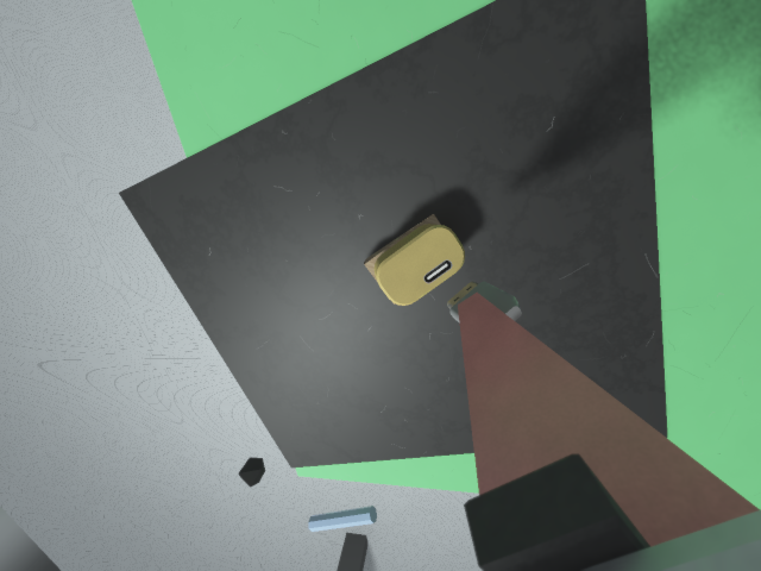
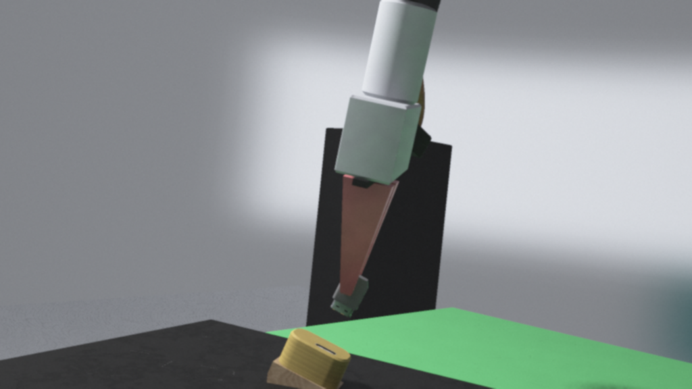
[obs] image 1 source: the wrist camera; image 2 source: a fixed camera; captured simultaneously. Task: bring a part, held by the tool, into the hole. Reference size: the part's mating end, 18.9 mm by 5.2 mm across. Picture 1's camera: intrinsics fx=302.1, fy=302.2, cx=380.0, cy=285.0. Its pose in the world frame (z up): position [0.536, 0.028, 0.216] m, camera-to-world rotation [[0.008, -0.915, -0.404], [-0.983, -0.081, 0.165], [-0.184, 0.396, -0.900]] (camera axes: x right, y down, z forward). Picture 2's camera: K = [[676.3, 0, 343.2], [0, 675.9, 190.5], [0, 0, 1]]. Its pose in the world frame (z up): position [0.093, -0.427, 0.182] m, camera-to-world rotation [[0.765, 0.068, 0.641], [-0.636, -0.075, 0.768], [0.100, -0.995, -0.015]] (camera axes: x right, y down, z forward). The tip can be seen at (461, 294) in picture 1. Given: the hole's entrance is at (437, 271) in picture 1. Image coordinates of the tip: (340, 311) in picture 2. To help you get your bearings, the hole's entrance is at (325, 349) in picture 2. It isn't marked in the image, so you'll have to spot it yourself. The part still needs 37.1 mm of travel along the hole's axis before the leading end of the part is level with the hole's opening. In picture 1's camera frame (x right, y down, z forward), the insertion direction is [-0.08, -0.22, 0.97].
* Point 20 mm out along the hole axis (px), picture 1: (447, 278)
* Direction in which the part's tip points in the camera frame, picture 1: [-0.21, -0.28, 0.94]
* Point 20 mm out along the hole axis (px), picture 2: (335, 328)
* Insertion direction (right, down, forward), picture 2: [-0.40, 0.91, 0.09]
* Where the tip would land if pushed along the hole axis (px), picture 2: (323, 350)
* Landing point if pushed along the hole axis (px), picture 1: (442, 280)

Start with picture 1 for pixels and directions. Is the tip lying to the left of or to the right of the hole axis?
Right

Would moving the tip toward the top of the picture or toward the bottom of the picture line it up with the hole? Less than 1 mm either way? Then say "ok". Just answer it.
Up

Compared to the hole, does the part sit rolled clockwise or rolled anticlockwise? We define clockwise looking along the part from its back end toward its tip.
Anticlockwise

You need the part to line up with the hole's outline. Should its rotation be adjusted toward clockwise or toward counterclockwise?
It should be adjusted toward clockwise.
